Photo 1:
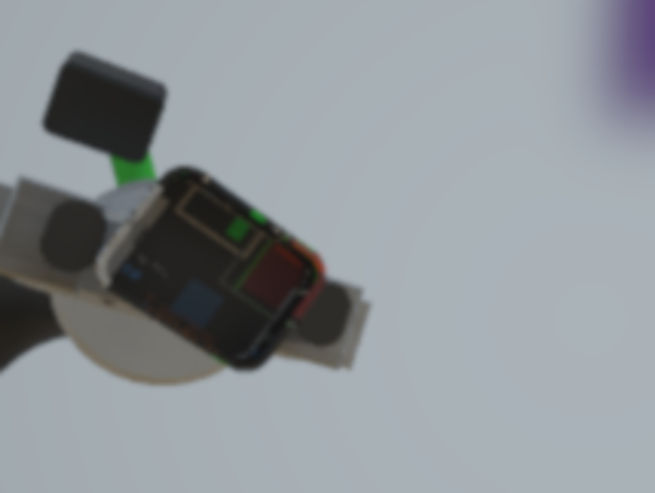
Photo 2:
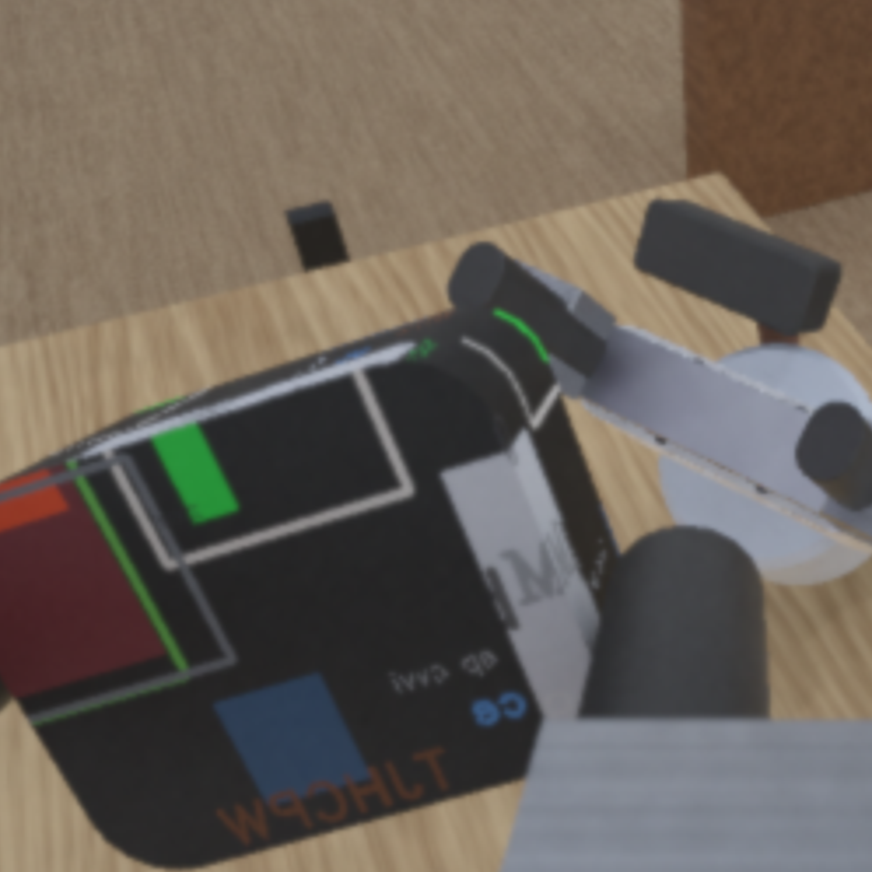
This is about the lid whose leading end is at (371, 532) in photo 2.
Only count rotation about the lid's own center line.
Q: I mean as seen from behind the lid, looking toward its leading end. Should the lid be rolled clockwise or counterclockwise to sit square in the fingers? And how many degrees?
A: 17° clockwise

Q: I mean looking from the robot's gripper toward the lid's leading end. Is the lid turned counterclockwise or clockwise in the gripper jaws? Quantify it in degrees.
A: 17° counterclockwise

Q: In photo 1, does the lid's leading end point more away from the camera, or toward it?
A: Toward
